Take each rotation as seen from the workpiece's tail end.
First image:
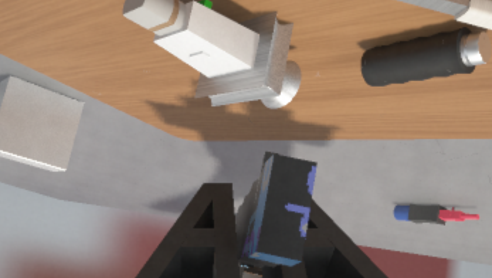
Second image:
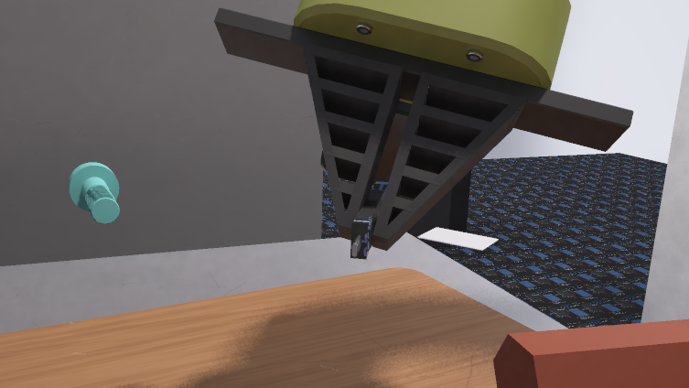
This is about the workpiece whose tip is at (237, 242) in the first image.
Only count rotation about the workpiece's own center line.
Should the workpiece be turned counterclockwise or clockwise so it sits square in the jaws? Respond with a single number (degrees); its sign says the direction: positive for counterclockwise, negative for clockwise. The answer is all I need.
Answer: 11.8
